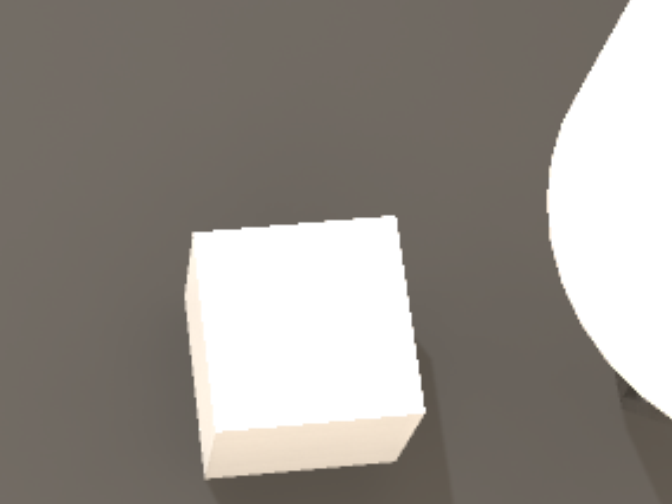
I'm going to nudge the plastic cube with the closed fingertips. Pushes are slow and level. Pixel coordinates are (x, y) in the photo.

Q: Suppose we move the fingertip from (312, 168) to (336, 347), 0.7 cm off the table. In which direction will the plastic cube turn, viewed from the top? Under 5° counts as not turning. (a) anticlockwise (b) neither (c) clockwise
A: c
